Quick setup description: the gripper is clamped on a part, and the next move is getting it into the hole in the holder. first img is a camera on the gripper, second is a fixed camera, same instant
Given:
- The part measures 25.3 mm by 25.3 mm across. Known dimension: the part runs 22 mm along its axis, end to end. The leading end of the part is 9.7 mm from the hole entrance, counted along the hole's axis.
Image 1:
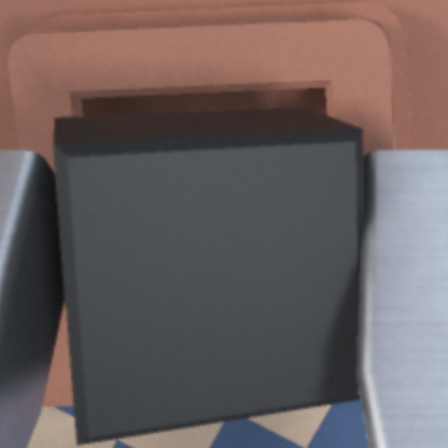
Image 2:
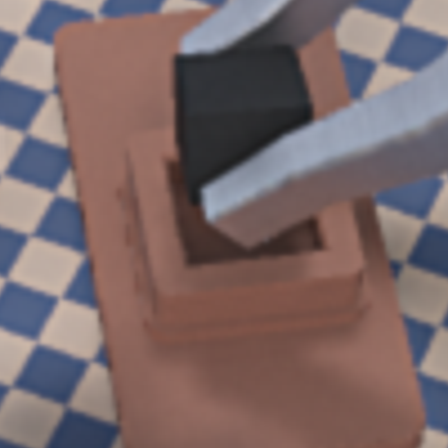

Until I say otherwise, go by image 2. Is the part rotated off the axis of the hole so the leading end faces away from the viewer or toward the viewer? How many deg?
20.7° toward

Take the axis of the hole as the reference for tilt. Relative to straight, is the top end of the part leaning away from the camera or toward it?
It leans 20.7 degrees away from the camera.

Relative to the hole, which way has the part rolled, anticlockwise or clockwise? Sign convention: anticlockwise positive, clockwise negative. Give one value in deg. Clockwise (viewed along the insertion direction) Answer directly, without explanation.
-2.5

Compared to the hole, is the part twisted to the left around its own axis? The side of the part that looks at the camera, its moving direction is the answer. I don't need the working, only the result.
Yes

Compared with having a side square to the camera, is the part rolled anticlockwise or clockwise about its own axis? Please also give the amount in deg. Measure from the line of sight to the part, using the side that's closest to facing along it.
6.6° anticlockwise

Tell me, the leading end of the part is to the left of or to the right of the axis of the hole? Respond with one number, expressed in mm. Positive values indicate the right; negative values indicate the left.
-0.6

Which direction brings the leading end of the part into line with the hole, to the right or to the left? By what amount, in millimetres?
0.6 mm right
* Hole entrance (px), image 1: (212,213)
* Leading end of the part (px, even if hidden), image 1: (191,229)
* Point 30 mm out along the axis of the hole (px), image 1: (134,296)
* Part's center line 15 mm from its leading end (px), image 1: (213,265)
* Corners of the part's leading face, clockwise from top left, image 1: (65,125), (295,115), (300,320), (82,347)
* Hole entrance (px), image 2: (244,202)
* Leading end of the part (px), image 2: (243,172)
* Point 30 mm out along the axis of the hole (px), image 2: (250,105)
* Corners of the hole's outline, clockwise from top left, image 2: (166,156), (300,142), (324,247), (187,263)
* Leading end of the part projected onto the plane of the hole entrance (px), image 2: (241,202)
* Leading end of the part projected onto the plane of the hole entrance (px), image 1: (211,208)
